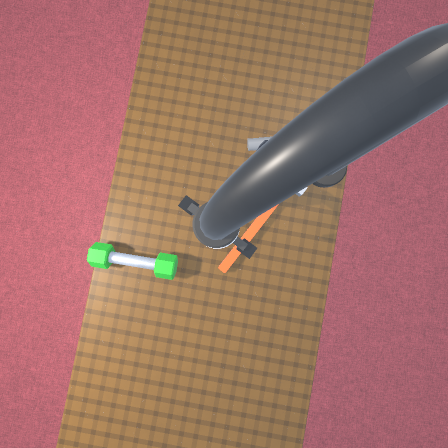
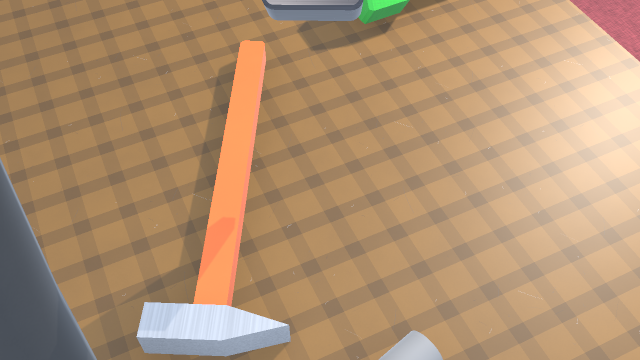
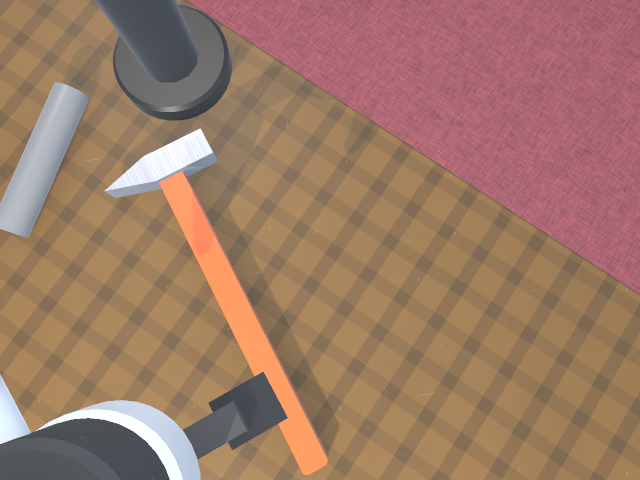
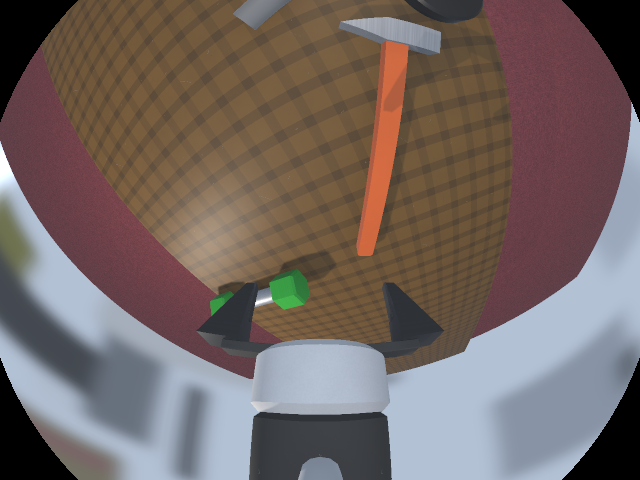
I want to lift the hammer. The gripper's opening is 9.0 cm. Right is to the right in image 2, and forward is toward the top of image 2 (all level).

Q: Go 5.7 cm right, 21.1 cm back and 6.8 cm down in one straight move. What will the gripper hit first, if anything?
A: Nothing
